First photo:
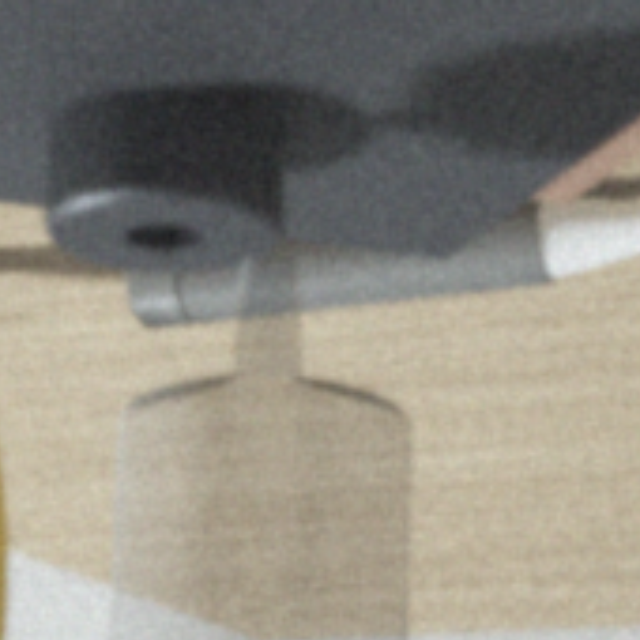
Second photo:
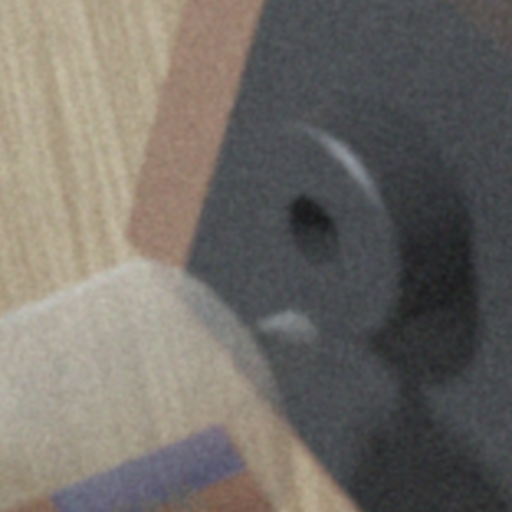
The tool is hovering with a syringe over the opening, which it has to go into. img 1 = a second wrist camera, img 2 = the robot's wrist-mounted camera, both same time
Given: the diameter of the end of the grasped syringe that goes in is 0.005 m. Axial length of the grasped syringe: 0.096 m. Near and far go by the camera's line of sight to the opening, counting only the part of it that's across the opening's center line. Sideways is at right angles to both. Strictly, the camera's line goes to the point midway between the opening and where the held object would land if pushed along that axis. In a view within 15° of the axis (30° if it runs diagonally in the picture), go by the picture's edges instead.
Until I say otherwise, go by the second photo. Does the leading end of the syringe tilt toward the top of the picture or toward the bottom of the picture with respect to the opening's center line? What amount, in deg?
3.2° up
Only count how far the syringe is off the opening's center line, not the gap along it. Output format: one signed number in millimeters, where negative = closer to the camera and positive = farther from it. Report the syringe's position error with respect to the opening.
3.6
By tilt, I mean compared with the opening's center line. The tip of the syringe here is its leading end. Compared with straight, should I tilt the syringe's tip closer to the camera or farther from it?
Closer to the camera.
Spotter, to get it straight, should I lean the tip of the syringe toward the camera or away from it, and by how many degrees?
Toward the camera, 5.2°
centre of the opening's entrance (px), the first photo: (164, 237)
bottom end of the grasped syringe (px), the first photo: (270, 267)
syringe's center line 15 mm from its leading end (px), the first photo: (264, 477)
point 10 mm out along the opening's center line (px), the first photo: (162, 380)
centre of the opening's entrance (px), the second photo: (313, 232)
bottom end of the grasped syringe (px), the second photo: (301, 338)
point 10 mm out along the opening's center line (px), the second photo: (205, 272)
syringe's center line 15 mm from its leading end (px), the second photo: (150, 411)
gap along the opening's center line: 2.5 mm
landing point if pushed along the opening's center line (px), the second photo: (327, 327)
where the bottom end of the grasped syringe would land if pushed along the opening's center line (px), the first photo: (271, 230)
